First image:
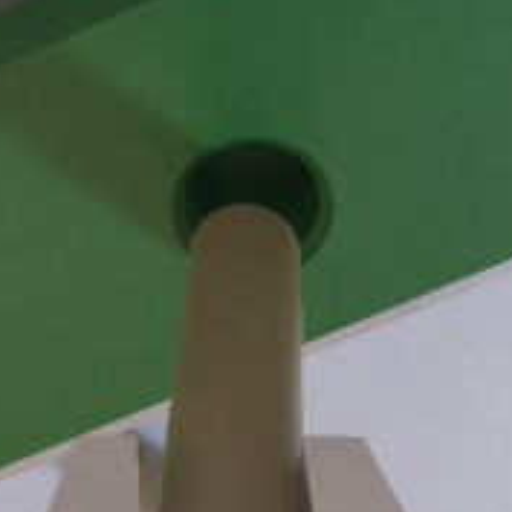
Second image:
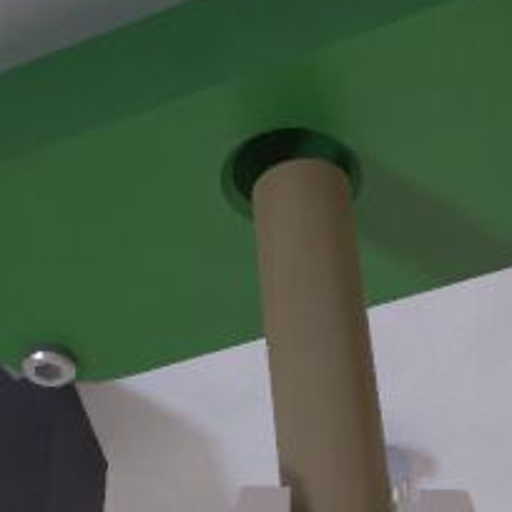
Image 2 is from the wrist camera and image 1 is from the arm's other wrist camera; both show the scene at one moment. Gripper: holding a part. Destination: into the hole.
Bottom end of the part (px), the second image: (300, 188)

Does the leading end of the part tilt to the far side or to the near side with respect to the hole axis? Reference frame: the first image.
Far side
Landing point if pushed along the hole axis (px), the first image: (242, 234)
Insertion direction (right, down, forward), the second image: [0.04, -0.83, 0.56]
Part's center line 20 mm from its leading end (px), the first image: (237, 392)
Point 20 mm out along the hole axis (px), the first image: (275, 360)
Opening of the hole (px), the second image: (291, 180)

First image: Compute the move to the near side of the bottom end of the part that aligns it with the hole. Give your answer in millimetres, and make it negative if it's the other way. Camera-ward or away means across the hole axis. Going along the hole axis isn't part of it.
1.9
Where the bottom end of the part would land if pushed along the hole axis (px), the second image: (300, 162)
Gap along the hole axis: 2.9 mm

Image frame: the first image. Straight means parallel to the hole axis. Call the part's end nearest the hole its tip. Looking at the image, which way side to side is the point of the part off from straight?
Right

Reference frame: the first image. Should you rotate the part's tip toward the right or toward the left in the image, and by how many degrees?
Toward the left, 4°
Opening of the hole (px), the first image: (252, 209)
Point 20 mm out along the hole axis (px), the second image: (291, 371)
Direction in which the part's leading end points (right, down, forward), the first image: [0.09, -0.25, 0.96]
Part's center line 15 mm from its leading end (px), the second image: (318, 340)
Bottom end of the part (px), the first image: (244, 253)
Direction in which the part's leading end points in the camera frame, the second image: [-0.05, -0.87, 0.50]

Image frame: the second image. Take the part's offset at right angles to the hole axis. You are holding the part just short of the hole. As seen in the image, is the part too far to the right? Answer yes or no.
Yes

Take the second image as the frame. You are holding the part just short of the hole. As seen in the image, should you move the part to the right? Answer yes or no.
No

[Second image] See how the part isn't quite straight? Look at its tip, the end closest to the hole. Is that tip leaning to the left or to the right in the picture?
Left

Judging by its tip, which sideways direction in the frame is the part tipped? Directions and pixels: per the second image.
Left
